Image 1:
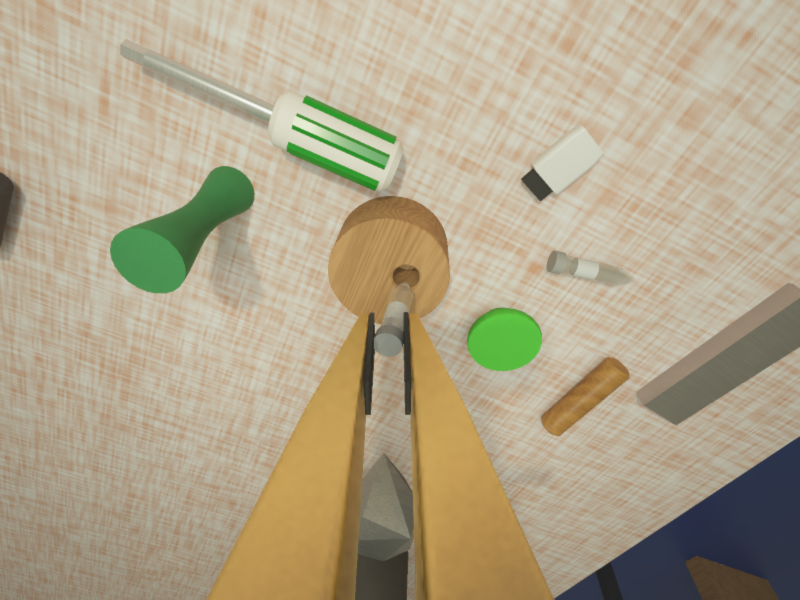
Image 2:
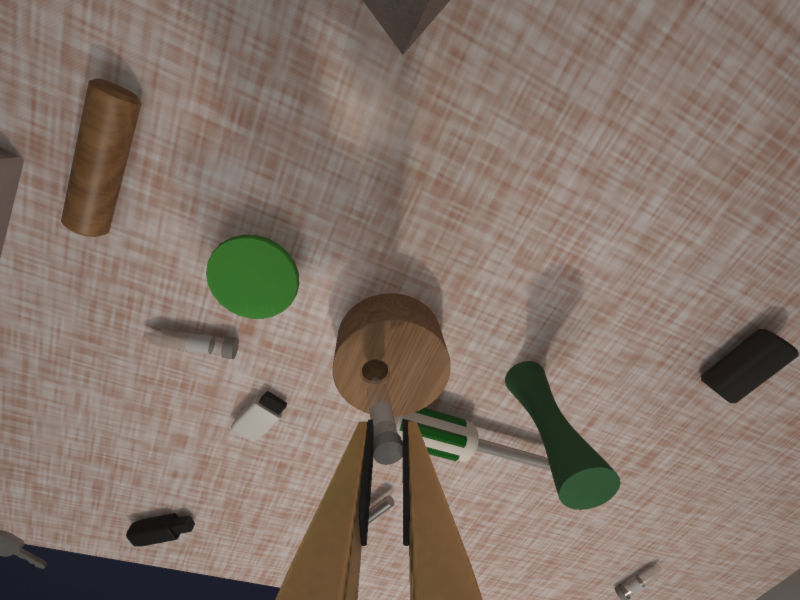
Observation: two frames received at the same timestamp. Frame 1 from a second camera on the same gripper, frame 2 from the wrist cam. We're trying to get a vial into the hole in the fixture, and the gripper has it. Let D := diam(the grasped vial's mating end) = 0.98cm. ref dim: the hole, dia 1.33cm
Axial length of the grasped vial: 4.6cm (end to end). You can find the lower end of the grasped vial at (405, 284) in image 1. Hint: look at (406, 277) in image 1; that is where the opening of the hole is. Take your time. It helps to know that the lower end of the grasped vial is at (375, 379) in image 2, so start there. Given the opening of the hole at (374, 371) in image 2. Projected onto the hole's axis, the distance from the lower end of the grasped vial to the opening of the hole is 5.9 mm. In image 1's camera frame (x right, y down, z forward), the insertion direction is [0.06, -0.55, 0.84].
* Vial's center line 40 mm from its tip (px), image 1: (390, 335)
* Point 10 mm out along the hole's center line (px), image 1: (405, 288)
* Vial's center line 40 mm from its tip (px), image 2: (386, 441)
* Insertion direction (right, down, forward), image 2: [-0.07, -0.44, 0.90]
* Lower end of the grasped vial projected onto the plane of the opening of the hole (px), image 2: (374, 371)
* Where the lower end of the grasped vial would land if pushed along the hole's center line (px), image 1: (406, 278)
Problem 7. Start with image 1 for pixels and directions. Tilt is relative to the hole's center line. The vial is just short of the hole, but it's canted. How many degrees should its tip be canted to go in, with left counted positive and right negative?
+6.1°
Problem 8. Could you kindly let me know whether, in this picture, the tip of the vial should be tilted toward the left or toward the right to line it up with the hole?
The tip should be tilted toward the left.
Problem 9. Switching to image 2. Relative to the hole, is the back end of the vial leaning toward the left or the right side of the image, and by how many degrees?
Toward the right side, 6.2 degrees
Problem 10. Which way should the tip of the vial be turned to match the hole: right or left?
Right
